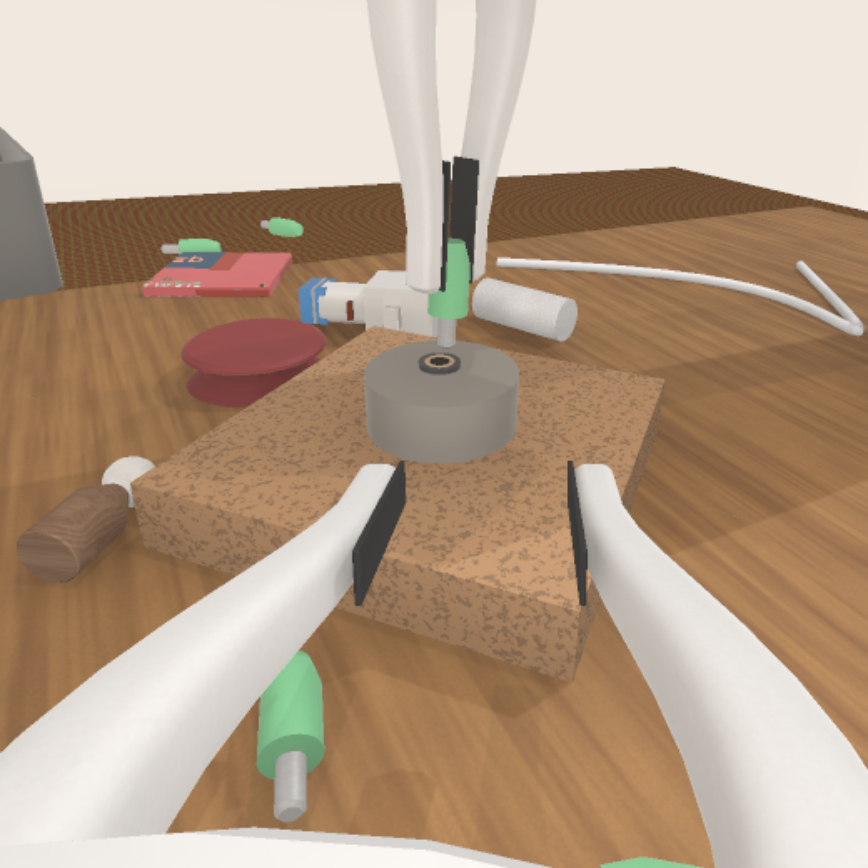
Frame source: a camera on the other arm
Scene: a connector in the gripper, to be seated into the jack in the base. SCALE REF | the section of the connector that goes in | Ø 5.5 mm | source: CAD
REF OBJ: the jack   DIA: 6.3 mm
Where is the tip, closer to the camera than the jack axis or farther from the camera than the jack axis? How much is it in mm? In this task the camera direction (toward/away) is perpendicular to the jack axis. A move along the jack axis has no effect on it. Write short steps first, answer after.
Tip at (446, 346), jack at (439, 361)
Gap along the axis ≈ 4.6 mm
Pushed straight in, it lands at (446, 359)
Its miss has a component of 1.4 px farther from the camera
Scale that way ≈ 1.34 px/mm
Offset = 1.4 / 1.34 = 1.0 mm
Answer: 1.0 mm farther

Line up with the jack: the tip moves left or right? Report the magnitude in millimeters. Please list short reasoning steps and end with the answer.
Tip at (446, 346), jack at (439, 361)
Gap along the axis ≈ 4.6 mm
Pushed straight in, it lands at (446, 359)
Its miss has a component of 6.6 px right
Scale that way ≈ 3.22 px/mm
Offset = 6.6 / 3.22 = 2.0 mm
Answer: 2.0 mm left
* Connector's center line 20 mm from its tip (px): (448, 284)
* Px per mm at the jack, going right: 3.2
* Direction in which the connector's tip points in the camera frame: [-0.08, 0.93, 0.35]
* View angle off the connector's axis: 69°
